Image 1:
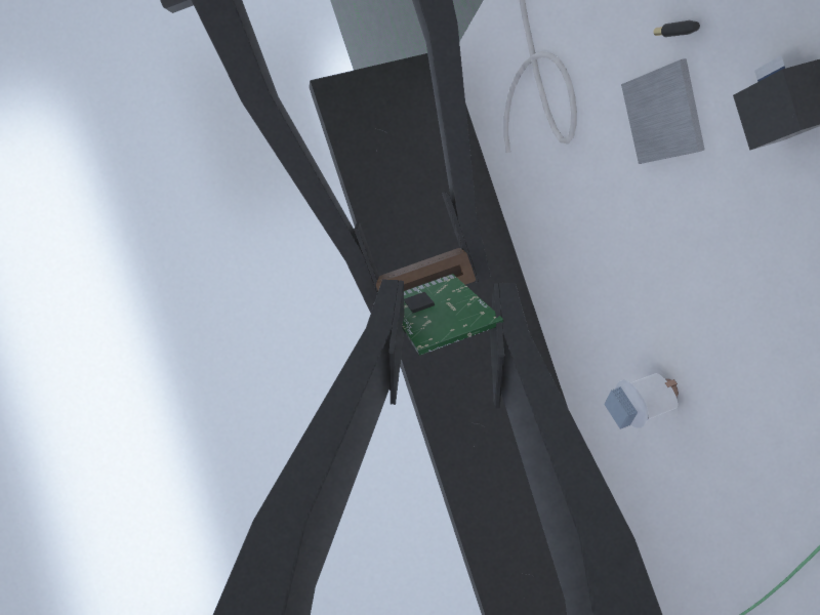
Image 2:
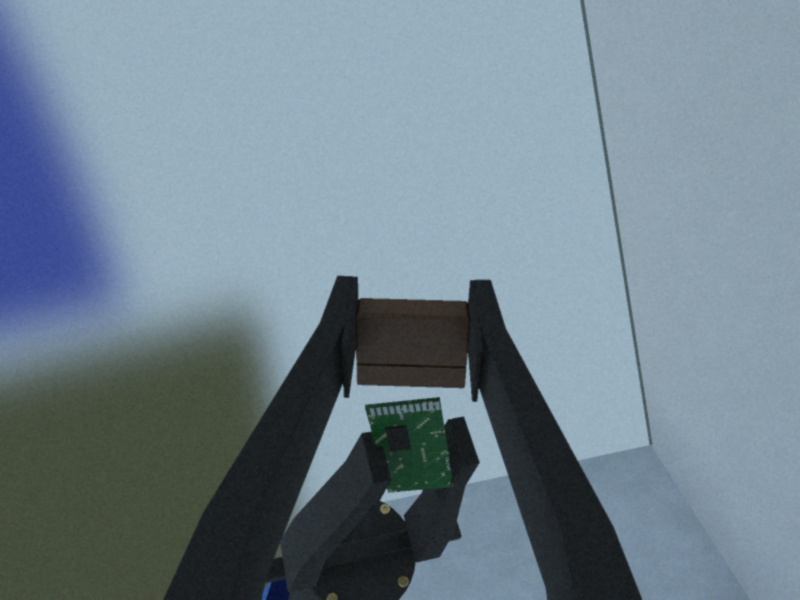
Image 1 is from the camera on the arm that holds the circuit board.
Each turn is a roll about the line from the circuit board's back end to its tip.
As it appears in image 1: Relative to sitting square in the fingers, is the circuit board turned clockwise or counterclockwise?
Counterclockwise

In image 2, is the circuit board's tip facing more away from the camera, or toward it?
Toward
